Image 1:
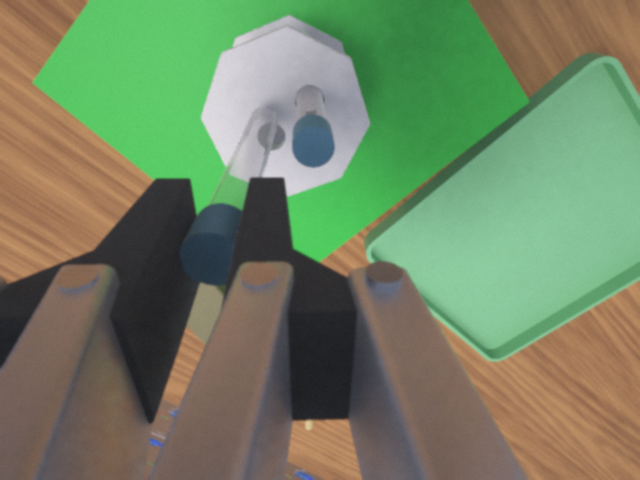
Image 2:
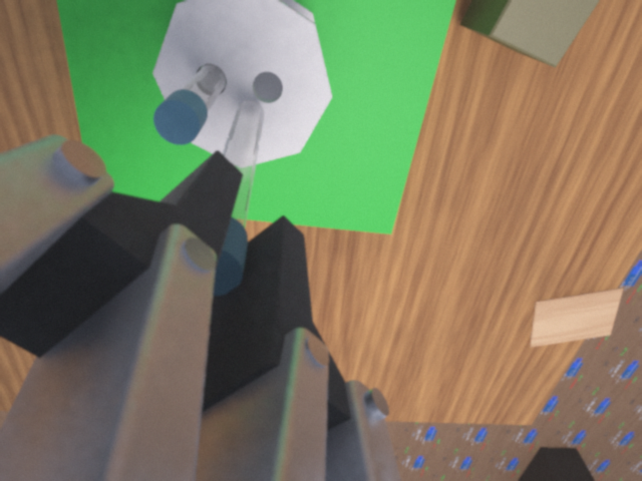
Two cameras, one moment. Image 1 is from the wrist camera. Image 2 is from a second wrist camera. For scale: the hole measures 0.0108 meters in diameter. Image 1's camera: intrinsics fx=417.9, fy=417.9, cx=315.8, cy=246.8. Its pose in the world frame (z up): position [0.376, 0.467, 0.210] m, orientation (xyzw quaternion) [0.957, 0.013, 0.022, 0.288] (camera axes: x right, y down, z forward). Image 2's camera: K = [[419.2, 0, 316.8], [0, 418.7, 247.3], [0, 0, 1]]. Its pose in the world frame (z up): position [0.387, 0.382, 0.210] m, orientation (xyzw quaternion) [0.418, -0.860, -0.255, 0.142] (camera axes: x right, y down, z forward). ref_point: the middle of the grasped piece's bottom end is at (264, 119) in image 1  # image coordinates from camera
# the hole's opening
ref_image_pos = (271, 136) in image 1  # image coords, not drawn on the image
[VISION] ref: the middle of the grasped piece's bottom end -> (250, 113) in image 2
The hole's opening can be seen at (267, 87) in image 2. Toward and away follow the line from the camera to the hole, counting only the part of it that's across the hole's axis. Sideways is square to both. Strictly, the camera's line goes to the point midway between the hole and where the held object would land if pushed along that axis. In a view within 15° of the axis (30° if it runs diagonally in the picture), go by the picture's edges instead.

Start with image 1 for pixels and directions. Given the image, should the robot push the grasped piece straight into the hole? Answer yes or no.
No. Tilt the grasped piece's rear end 2 deg to the right, pivoting on its tip. Move the grasped piece 3.6 mm to the right and 8.2 mm away from the viewer. Then guide it straight in.
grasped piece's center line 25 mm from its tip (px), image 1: (256, 142)
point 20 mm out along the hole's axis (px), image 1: (268, 156)
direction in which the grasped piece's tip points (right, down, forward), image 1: [0.00, -0.54, 0.84]
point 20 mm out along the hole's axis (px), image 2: (263, 102)
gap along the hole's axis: 7.5 mm
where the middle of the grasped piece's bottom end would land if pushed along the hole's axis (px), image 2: (252, 107)
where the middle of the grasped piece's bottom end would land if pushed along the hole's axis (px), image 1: (266, 113)
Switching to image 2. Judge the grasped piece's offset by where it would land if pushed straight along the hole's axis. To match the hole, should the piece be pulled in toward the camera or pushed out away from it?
Pulled in
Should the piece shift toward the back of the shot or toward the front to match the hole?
Toward the front
